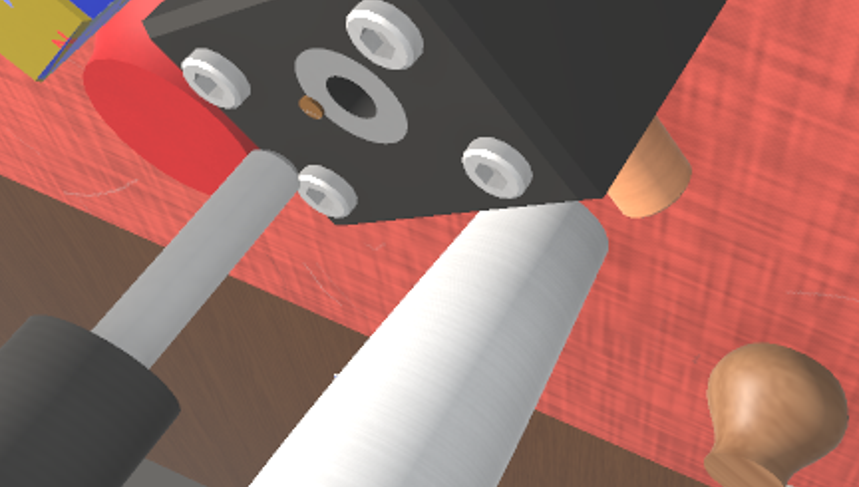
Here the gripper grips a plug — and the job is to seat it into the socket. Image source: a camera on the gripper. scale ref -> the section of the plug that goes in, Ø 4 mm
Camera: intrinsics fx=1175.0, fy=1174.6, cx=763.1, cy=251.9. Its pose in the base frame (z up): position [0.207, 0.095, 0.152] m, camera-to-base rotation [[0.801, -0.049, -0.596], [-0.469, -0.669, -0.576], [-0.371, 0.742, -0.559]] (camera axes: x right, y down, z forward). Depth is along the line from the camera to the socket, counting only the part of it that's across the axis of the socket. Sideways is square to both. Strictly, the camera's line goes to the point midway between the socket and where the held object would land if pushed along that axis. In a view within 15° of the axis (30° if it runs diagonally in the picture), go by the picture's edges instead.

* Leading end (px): [279, 164]
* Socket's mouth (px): [351, 97]
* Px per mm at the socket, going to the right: 14.3
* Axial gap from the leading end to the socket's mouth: 7.8 mm
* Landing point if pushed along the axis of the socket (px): [343, 91]
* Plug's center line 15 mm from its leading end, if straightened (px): [136, 331]
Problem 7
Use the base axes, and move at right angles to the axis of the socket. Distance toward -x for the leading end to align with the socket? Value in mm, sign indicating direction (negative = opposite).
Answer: -0.2
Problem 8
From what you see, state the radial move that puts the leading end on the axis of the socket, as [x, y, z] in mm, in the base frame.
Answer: [0.2, -0.7, 0.0]
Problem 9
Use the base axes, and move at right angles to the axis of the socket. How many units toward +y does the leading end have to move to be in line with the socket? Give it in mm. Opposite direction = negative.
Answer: -0.7
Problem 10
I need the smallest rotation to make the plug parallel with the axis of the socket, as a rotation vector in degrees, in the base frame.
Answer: [1, -1, 0]
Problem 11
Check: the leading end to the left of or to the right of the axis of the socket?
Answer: Left
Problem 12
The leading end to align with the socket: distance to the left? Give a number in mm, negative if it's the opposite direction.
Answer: -0.7
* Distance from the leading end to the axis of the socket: 0.7 mm
